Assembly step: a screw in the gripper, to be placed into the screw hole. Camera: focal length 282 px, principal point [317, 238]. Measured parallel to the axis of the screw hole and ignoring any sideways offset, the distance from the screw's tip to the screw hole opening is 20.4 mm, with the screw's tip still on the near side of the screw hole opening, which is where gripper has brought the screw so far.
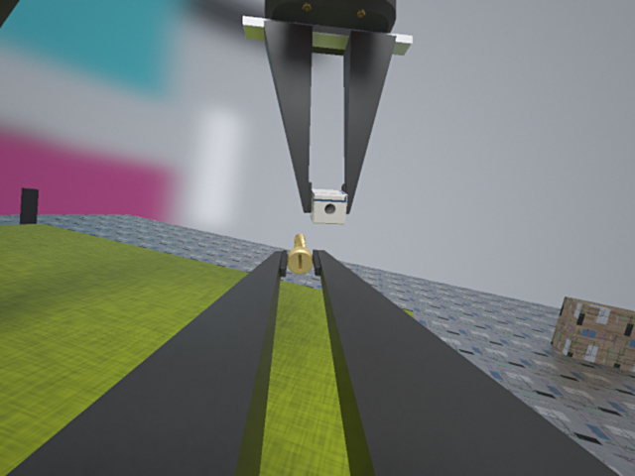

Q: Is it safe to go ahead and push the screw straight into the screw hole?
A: No. Tilt the screw's tail end 2° right, pivoting on its leading end. Move the screw 20.0 mm right and 12.0 mm up in the image. Then guide it straight in.
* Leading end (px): [299, 238]
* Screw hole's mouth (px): [330, 209]
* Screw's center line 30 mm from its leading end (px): [300, 258]
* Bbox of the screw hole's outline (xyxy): [324, 203, 335, 214]
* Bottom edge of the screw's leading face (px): [299, 243]
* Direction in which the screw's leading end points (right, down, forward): [-0.07, -0.30, 0.95]
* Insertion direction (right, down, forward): [-0.11, -0.30, 0.95]
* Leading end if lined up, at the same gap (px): [335, 216]
